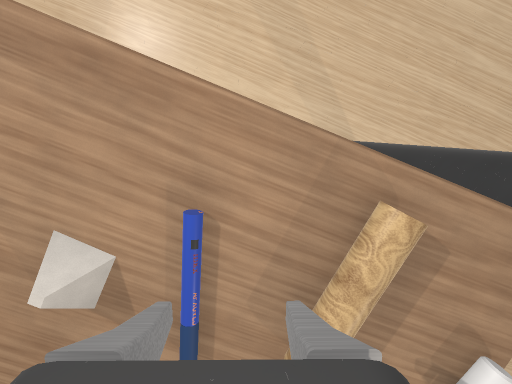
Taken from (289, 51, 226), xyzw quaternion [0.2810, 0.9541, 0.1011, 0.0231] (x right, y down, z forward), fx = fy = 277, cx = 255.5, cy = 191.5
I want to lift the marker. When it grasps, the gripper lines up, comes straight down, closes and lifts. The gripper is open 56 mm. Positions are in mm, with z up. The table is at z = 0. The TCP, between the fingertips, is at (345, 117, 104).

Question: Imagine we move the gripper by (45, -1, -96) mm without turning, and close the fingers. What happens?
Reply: It's held firmly, and lifts cleanly.

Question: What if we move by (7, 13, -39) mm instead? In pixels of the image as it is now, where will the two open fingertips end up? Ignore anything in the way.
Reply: (192, 294) and (279, 294)

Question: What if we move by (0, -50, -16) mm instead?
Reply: (123, 220) and (232, 219)
